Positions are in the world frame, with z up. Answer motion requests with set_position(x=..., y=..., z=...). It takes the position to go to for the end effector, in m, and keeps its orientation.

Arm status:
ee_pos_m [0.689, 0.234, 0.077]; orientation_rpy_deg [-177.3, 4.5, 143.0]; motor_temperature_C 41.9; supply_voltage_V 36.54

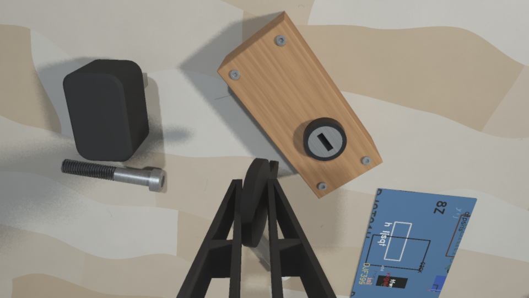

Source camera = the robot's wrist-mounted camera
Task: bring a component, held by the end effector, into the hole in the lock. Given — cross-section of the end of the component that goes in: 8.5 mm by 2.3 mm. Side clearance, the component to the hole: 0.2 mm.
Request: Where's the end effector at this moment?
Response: [0.689, 0.234, 0.077]
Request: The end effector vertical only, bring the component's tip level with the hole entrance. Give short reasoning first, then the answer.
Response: Now at [0.689, 0.234, 0.077]
Move by [0.000, 0.000, -0.020]
x: 0.689 + 0.000 = 0.689
y: 0.234 + 0.000 = 0.234
z: 0.077 - 0.020 = 0.057
Answer: set_position(x=0.689, y=0.234, z=0.057)
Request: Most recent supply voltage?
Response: 36.54 V
